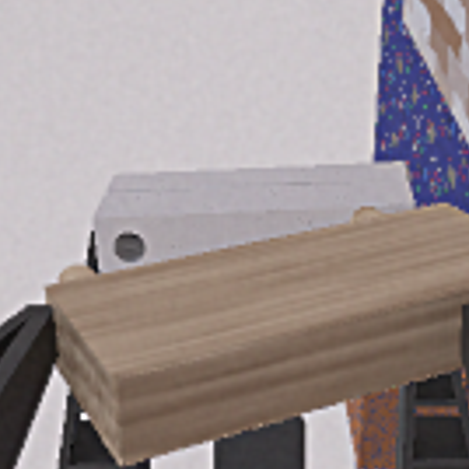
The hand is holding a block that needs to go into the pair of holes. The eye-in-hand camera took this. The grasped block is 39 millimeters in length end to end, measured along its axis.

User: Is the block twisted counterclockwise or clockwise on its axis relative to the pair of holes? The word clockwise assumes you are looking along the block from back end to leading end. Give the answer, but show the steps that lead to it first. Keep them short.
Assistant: Across its leading end, its midline runs from (56, 285) to (376, 218)
Matched to the pair of holes, that would run from (57, 291) to (376, 213)
So it's rolled about 2° clockwise
So: clockwise
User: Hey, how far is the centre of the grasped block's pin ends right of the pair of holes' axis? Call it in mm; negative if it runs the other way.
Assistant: -4.1
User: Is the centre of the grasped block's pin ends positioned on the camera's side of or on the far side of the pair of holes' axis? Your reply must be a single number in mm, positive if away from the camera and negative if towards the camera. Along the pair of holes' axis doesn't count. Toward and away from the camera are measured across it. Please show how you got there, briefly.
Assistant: Leading end at (227, 249), pair of holes at (254, 242)
Gap along the axis ≈ 33.3 mm
Pushed straight in, it lands at (241, 173)
Its miss has a component of 66.7 px towards the camera
Scale that way ≈ 5.24 px/mm
Offset = 66.7 / 5.24 = 12.7 mm
So: -12.7
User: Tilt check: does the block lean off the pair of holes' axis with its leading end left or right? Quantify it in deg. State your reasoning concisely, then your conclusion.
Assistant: Leading end at (227, 249)
30 mm back along its center line: (328, 328)
If it were straight, that would be at (210, 350)
The difference has a component of 114.4 px right
At about 8.3 px/mm, that's 114.4 / 8.3 = 13.8 mm
Its back end leans asin(13.8 / 30) = 27° that way, so its leading end points left
So: 27 deg left
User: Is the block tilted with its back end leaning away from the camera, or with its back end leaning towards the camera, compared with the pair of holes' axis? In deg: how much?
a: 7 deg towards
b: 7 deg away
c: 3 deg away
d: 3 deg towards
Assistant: a
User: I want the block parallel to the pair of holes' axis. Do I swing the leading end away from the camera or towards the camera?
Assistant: towards
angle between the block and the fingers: 28 deg
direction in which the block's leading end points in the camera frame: [-0.46, -0.33, 0.82]
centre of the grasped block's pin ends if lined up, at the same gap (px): (244, 329)
